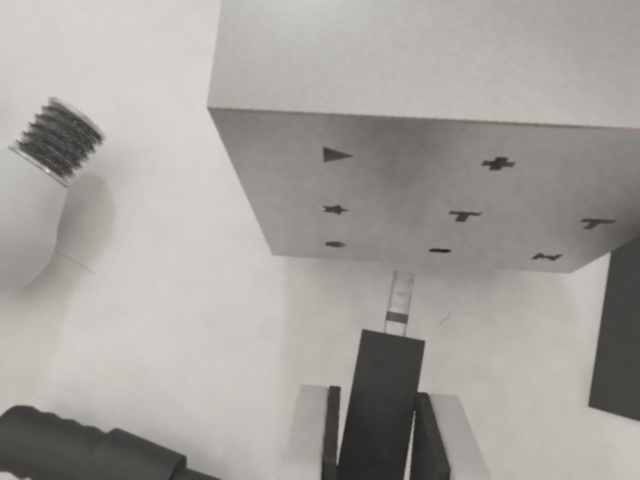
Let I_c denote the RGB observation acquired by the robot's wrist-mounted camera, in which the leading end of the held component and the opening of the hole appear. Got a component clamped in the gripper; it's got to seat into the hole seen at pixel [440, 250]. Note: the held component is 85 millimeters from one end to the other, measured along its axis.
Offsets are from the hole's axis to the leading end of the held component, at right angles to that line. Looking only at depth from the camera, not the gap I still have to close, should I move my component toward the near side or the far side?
Toward the far side.
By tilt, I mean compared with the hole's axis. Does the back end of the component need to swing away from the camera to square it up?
No
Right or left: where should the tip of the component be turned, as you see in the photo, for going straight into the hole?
left
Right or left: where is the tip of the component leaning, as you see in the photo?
right
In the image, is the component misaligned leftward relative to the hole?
Yes
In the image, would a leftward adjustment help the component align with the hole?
No
